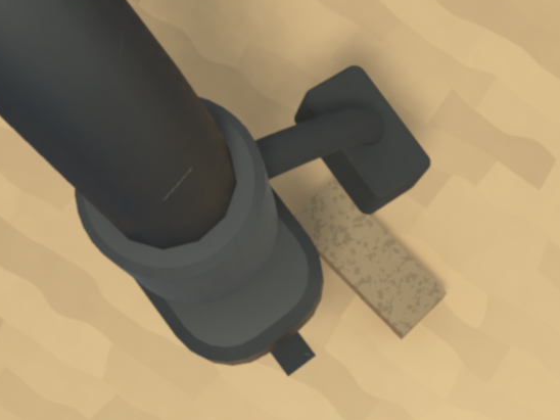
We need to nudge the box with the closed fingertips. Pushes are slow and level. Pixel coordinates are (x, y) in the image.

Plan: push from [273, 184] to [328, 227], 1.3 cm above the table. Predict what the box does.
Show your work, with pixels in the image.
In the image, it goes mostly right.
The center of mass is at [367, 259].
The push's line passes through the center of mass.
Pushing right, through the center of mass, slides it with almost no turn.
Answer: It slides along with almost no turn.
